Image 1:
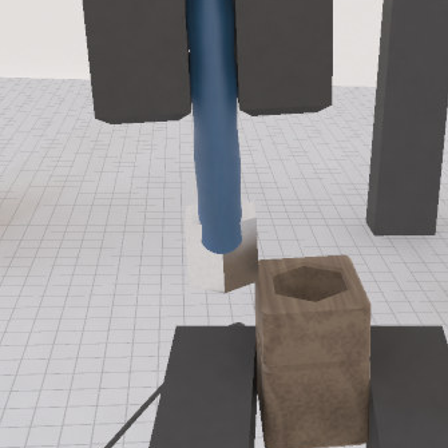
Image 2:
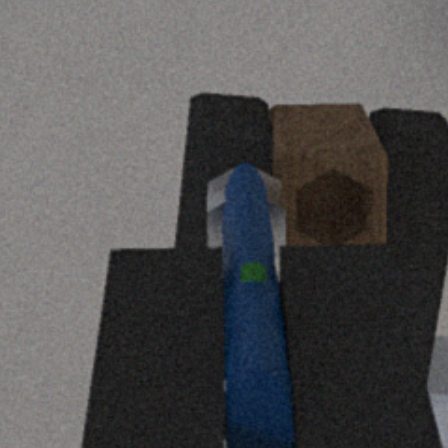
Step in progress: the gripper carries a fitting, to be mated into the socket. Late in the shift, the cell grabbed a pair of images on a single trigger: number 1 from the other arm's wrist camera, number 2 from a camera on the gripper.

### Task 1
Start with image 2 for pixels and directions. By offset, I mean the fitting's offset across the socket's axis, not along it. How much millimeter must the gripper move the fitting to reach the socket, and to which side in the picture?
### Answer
13 mm to the right
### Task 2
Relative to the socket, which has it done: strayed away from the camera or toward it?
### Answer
toward
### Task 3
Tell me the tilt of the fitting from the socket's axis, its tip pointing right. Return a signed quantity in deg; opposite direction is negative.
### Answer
1.2
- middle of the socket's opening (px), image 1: (309, 280)
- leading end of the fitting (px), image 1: (223, 275)
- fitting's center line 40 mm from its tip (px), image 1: (210, 26)
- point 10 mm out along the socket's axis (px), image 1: (308, 220)
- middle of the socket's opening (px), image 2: (333, 210)
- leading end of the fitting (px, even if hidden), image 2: (244, 200)
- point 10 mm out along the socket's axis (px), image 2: (342, 240)
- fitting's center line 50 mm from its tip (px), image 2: (257, 395)
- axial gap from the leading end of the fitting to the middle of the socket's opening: 1 mm
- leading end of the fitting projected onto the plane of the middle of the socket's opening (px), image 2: (244, 199)
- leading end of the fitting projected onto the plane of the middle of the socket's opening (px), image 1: (223, 279)
